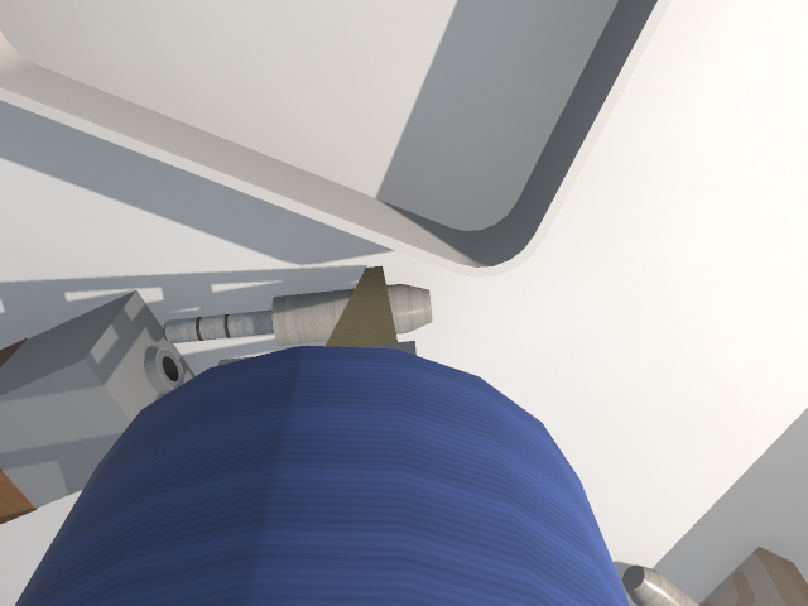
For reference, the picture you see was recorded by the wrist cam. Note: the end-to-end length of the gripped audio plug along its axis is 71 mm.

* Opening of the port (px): (170, 368)
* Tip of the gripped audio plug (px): (166, 332)
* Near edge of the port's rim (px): (164, 371)
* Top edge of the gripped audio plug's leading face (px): (165, 324)
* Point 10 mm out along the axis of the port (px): (203, 354)
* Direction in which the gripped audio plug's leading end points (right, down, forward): [-0.99, 0.10, 0.02]
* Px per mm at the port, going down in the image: 3.8

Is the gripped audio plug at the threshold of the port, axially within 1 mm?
Yes
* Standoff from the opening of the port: 0.09 cm
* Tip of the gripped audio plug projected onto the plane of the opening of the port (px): (163, 333)

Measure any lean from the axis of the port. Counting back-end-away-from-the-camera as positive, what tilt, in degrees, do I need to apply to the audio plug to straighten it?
-7 degrees

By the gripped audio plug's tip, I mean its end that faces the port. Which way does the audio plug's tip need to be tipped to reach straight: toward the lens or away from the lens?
Away from the lens, by 7°.

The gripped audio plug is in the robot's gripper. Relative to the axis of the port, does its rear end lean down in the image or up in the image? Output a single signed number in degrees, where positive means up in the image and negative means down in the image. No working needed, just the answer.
-17

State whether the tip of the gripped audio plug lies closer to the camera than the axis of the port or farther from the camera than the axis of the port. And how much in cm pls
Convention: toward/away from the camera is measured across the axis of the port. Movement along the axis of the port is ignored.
0.44 cm farther
